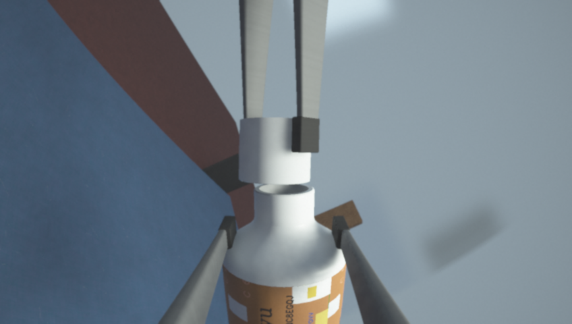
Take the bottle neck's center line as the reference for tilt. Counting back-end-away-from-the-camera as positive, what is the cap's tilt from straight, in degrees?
3.6 degrees
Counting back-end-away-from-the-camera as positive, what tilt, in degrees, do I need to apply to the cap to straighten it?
-3.6 degrees
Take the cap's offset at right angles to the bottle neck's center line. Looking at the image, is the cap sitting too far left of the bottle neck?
Yes
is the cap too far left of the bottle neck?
yes
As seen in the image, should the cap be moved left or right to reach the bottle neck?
Right
